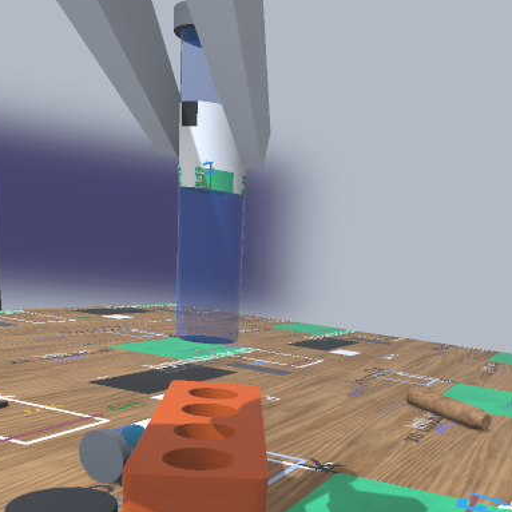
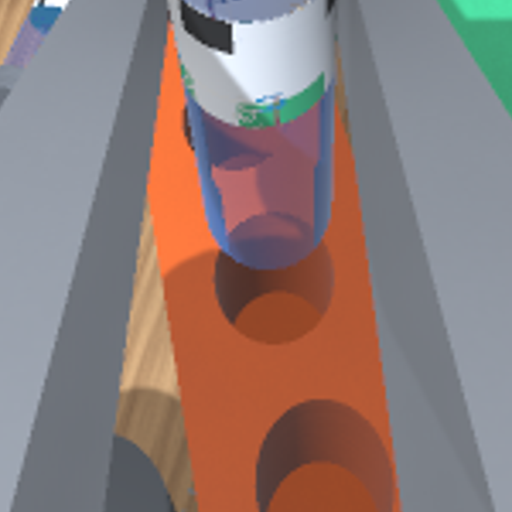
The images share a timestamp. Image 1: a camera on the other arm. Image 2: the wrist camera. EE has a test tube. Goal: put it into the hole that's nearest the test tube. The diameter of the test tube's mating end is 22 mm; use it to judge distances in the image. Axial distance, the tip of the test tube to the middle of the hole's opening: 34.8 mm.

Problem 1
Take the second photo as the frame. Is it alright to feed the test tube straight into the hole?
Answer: Yes. It's lined up and straight, so push it straight in.
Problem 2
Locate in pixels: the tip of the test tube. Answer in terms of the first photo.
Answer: (207, 339)
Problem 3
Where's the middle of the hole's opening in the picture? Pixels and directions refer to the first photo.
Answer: (205, 431)
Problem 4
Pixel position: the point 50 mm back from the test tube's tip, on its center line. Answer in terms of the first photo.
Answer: (212, 191)
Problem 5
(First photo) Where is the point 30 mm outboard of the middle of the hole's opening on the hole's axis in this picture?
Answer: (207, 352)
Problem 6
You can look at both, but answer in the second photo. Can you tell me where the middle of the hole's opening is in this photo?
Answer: (273, 275)
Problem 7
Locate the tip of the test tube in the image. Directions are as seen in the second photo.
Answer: (268, 202)
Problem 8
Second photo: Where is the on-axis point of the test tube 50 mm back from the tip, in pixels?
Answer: (257, 50)
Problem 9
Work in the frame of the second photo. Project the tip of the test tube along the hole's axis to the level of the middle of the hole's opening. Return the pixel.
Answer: (274, 278)
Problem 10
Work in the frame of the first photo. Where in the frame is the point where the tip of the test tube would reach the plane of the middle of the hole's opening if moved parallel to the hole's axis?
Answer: (204, 431)
